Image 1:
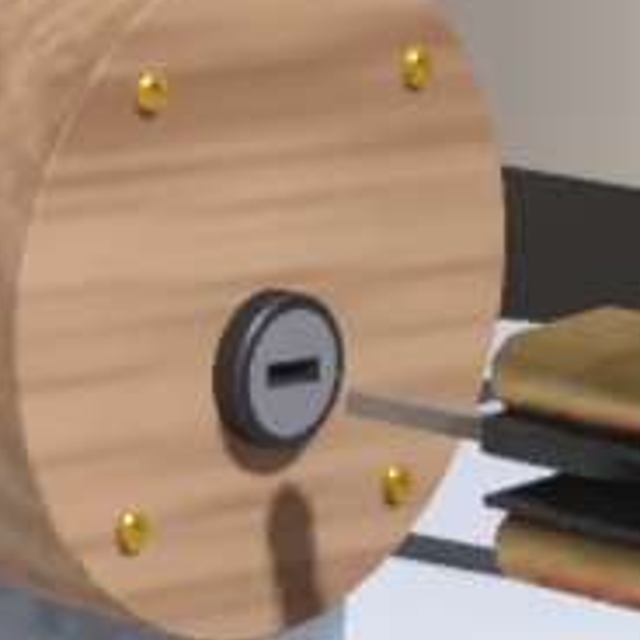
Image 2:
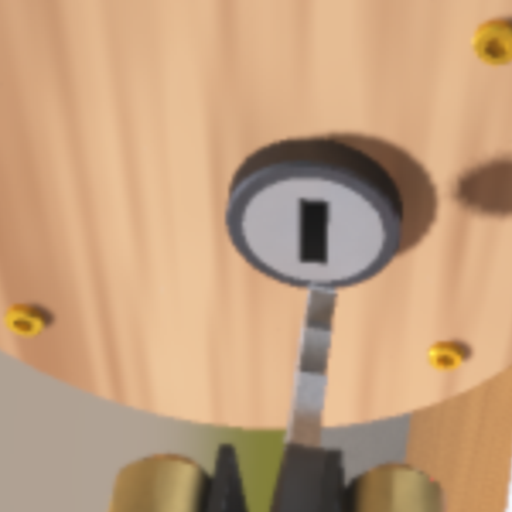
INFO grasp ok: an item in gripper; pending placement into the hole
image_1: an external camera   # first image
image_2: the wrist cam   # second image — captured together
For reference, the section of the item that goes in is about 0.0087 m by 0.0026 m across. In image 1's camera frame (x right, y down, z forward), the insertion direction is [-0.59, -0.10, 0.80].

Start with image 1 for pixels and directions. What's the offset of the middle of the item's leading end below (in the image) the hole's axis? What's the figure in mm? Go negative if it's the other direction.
1
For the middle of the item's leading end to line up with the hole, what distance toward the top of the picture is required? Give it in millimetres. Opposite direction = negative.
1
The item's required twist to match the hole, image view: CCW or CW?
CCW
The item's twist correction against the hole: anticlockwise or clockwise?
The twist correction is anticlockwise.
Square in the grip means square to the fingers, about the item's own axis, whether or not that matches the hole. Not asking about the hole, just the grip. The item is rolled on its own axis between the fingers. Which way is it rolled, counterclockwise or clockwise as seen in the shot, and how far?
Clockwise, 13°
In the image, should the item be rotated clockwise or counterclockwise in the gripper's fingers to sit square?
counterclockwise
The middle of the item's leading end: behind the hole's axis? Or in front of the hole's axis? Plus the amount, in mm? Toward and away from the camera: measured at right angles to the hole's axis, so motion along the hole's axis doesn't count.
0 mm
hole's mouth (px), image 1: (292, 372)
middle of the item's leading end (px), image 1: (354, 399)
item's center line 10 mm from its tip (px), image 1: (423, 414)
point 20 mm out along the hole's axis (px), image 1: (430, 405)
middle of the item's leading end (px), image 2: (320, 295)
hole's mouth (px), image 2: (313, 231)
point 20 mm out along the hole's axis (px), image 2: (297, 377)
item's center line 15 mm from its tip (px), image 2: (305, 412)
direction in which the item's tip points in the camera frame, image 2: [0.02, -0.82, 0.57]
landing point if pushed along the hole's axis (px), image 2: (326, 232)
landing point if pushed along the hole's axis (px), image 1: (292, 384)
